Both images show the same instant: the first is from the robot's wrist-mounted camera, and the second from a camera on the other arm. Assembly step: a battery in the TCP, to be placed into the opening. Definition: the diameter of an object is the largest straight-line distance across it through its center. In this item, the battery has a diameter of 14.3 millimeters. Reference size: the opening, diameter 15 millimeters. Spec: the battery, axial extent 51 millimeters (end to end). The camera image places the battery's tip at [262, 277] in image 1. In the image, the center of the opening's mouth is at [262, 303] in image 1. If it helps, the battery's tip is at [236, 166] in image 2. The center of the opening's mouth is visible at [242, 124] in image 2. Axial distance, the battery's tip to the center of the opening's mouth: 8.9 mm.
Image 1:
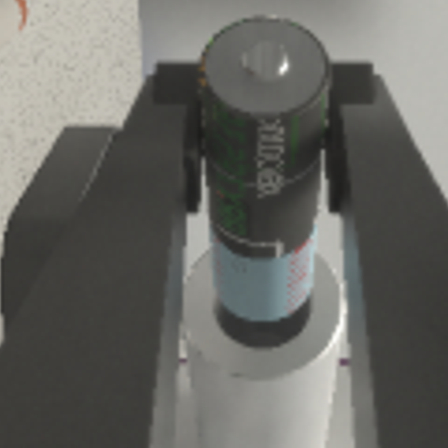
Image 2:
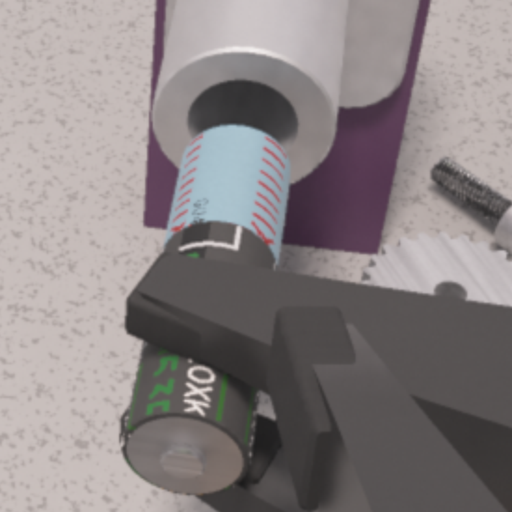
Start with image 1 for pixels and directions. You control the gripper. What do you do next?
It's lined up and straight, so guide it straight in.
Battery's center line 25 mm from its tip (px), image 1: [263, 186]
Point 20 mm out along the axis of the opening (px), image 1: [262, 240]
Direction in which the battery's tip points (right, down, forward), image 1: [-0.01, 0.60, 0.80]
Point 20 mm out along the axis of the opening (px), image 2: [226, 223]
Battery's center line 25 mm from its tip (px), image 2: [212, 298]
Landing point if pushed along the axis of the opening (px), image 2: [243, 124]
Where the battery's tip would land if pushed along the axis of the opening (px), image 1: [262, 303]
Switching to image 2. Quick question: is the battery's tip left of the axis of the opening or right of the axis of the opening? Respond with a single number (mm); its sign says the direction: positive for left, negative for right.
-0.1
